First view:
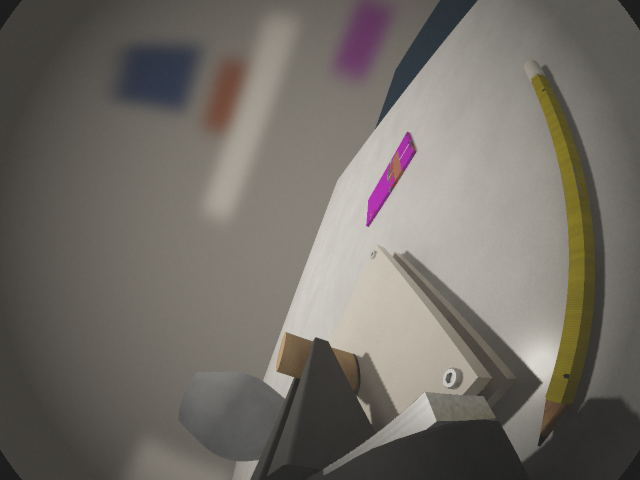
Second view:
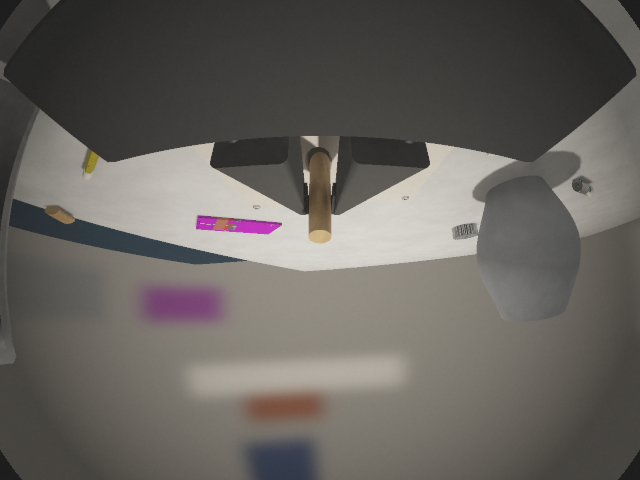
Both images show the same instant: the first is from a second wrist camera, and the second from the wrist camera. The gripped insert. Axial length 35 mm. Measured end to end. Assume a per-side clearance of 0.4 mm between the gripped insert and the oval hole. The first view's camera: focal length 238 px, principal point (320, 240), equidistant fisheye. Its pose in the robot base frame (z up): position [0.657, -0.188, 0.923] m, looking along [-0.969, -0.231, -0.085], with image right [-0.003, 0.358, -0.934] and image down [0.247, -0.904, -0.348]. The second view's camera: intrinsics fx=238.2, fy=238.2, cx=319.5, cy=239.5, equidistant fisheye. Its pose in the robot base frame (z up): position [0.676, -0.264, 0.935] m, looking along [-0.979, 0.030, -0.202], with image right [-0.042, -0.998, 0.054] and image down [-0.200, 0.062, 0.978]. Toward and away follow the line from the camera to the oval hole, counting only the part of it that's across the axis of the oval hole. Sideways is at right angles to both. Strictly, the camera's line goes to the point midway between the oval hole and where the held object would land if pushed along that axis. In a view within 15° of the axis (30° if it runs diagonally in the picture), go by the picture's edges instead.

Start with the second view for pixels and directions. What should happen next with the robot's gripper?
Tilt the gripped insert's back end 3 degrees to the right, pivoting on its leading end. Turn it 2 degrees anticlockwise, as seen from its back end. Shift the gripped insert 2.2 mm toward the viewer. Then push it straight in.
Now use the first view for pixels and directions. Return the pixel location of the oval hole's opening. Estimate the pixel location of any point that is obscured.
(353, 374)
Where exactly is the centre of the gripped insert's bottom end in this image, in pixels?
(351, 371)
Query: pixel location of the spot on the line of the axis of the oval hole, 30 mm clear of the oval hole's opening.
(291, 358)
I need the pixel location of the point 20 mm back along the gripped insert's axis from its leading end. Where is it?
(312, 360)
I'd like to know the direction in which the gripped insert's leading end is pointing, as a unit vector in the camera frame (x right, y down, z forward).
[0.91, 0.39, 0.12]
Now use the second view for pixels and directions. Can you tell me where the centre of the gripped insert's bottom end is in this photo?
(319, 166)
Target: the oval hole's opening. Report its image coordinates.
(318, 163)
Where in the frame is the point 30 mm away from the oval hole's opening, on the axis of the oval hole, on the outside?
(322, 223)
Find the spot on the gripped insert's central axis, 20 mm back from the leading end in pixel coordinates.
(319, 204)
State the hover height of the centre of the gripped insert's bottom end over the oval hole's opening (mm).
0.5
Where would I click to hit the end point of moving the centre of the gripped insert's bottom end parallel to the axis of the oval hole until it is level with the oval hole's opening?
(319, 165)
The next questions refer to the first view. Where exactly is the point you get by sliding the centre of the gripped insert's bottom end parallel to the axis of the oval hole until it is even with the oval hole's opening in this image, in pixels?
(352, 371)
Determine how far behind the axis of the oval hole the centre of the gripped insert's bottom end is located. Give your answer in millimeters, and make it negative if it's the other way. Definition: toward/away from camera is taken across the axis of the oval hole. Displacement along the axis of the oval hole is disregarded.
1.9
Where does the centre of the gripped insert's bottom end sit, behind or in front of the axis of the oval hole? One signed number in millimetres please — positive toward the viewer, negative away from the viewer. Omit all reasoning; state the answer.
-1.9
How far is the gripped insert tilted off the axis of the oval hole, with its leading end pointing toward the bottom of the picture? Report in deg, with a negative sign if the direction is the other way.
1
